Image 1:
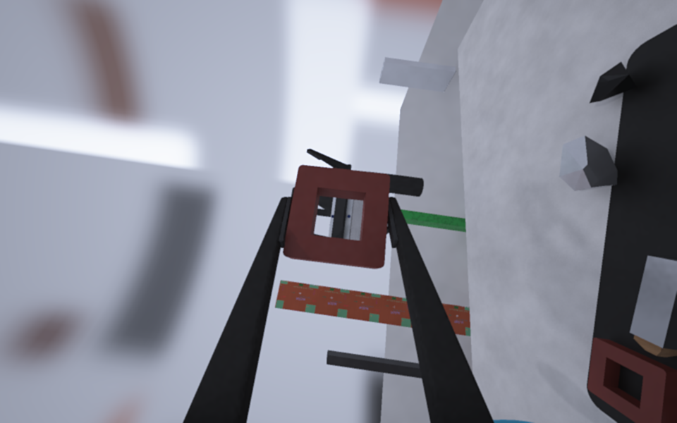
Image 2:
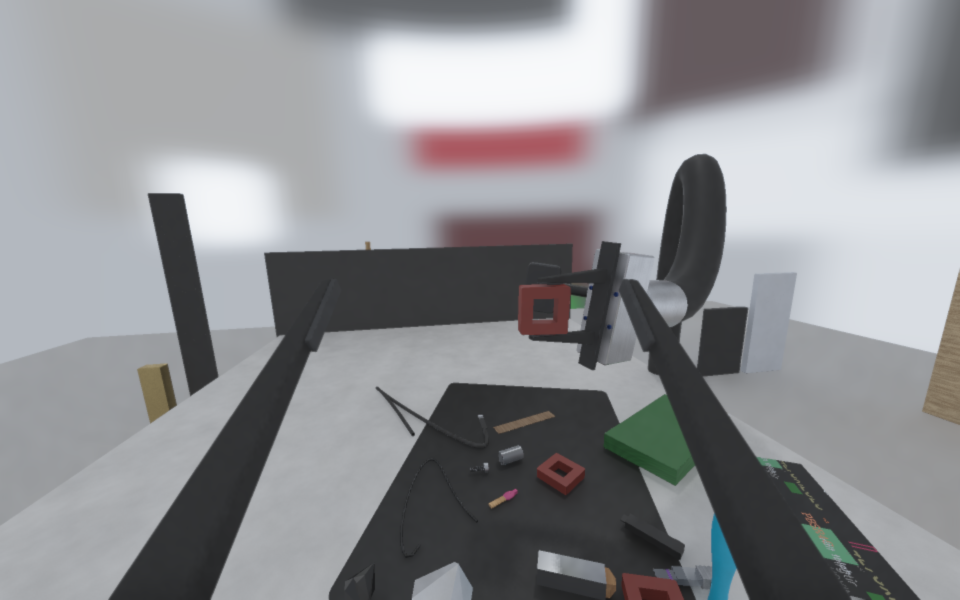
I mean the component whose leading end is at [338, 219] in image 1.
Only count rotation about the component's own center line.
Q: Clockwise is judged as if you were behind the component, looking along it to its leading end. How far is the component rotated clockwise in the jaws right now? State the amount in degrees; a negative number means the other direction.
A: 7

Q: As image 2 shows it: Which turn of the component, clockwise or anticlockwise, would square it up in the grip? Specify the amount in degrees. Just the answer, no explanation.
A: 7 degrees clockwise

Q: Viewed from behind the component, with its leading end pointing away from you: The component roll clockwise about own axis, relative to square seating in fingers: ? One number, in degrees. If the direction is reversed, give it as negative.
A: 7
